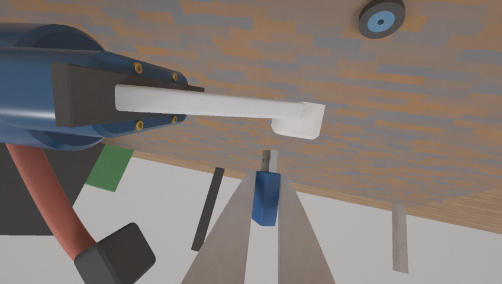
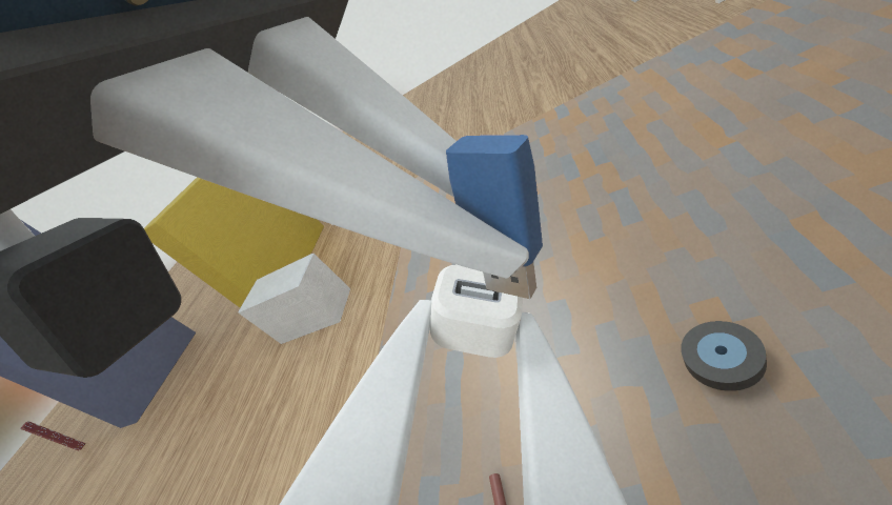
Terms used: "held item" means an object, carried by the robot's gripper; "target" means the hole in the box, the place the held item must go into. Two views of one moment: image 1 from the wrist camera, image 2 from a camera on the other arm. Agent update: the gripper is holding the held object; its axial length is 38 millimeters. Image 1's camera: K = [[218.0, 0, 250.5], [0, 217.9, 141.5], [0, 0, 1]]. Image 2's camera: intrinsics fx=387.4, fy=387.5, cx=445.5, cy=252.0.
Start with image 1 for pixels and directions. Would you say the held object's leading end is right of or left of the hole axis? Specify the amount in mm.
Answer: left, 9.7 mm
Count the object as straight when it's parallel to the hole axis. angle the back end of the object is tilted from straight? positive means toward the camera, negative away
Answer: +16.8°
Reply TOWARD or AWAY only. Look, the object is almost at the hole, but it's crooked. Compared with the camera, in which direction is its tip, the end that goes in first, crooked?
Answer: AWAY
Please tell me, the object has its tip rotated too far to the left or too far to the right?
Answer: Too far to the left.
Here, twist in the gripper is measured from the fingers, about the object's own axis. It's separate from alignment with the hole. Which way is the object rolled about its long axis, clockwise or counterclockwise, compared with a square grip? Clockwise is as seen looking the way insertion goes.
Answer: clockwise
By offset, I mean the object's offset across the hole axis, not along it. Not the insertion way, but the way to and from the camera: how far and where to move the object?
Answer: 7.4 mm closer to the camera
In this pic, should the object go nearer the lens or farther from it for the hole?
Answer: Nearer
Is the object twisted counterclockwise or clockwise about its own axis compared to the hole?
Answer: clockwise
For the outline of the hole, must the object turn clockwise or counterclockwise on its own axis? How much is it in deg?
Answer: counterclockwise, 20.2°
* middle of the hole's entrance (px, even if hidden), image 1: (292, 133)
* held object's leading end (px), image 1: (270, 150)
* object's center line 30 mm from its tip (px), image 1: (264, 205)
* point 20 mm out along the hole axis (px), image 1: (285, 171)
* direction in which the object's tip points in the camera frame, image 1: [0.11, -0.99, 0.11]
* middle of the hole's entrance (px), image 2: (477, 290)
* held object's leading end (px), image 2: (511, 288)
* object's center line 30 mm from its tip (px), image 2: (492, 182)
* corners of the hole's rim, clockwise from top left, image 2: (457, 280), (499, 287), (498, 301), (454, 293)
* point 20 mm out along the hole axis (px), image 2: (486, 237)
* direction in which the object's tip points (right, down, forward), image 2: [0.22, 0.79, 0.57]
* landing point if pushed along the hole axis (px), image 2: (503, 319)
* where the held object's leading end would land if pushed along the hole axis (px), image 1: (273, 128)
